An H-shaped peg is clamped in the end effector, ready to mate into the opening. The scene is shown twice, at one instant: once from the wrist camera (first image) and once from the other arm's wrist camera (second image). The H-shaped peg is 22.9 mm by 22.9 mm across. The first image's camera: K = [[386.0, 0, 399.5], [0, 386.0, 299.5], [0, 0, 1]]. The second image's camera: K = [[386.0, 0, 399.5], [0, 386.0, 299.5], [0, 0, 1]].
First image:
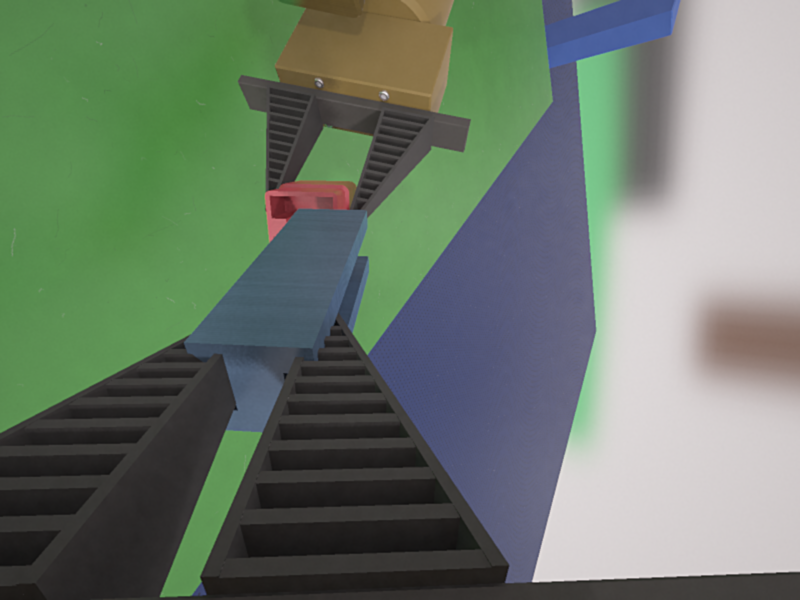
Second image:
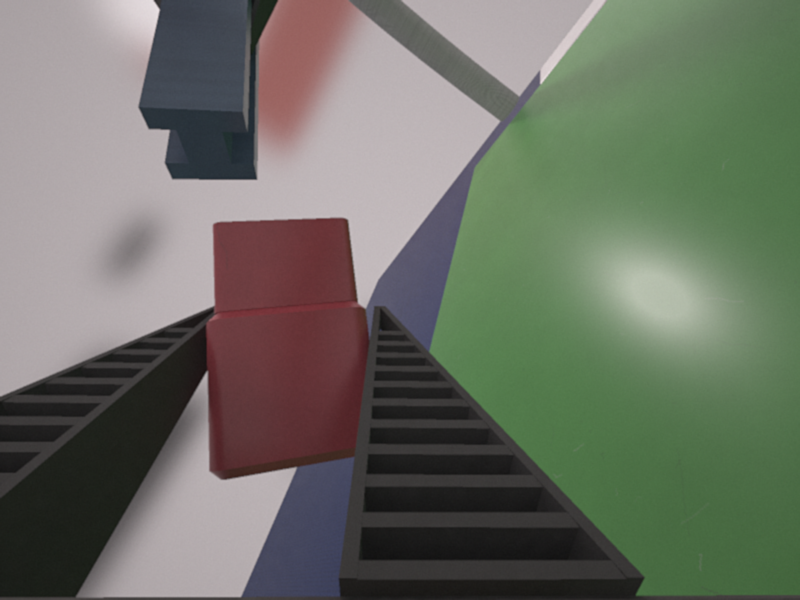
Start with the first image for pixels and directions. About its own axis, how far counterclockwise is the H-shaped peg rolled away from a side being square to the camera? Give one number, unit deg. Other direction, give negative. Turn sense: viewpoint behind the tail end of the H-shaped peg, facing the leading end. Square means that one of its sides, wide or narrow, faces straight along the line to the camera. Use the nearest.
+28

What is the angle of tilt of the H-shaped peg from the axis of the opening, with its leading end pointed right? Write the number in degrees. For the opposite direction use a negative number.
+2

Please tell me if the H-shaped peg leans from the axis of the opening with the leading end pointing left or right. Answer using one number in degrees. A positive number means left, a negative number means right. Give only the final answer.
-2

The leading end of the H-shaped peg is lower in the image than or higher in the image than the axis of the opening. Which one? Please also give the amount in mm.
higher, 1 mm

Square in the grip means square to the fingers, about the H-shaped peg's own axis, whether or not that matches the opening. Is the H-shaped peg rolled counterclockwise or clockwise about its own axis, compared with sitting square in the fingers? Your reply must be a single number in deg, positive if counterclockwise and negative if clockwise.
+1

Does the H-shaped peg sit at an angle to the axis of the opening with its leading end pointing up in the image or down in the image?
up

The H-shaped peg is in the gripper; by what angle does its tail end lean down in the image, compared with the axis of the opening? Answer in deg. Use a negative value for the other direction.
+12
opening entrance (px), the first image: (303, 228)
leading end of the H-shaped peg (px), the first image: (335, 241)
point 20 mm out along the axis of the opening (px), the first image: (289, 237)
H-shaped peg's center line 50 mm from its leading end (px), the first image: (293, 324)
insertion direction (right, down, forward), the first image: [0.03, -0.35, 0.94]
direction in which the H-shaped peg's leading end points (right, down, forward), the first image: [0.06, -0.53, 0.85]
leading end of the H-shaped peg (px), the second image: (205, 148)
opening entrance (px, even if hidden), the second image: (287, 246)
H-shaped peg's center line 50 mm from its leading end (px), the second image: (215, 37)
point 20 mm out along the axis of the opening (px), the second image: (282, 178)
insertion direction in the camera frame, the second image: [0.14, 0.96, -0.25]
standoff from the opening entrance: 29 mm
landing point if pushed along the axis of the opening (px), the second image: (207, 249)
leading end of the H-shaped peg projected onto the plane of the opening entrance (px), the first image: (348, 227)
